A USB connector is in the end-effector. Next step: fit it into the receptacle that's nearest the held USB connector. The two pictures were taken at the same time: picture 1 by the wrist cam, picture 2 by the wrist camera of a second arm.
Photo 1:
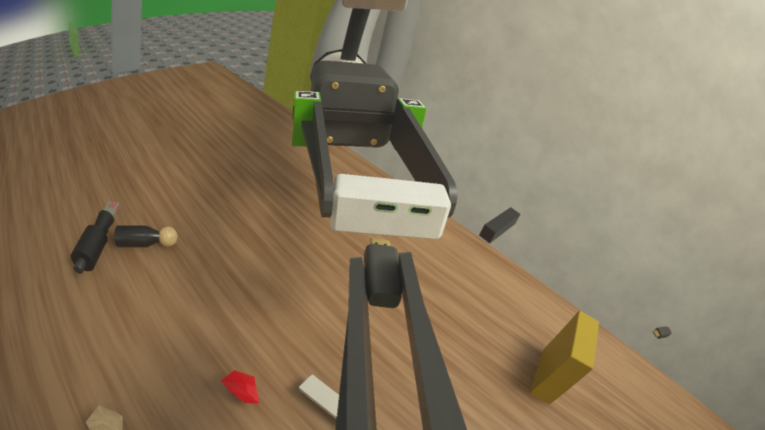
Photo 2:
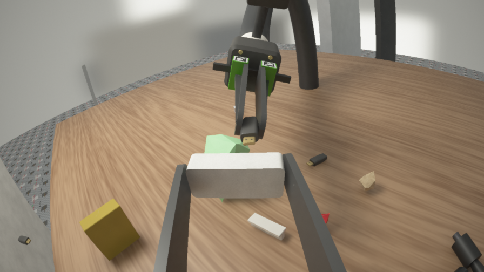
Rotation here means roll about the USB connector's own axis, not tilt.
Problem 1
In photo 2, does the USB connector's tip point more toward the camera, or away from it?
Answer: toward
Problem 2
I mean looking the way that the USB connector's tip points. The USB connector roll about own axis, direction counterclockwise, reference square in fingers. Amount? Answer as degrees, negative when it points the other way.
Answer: -18
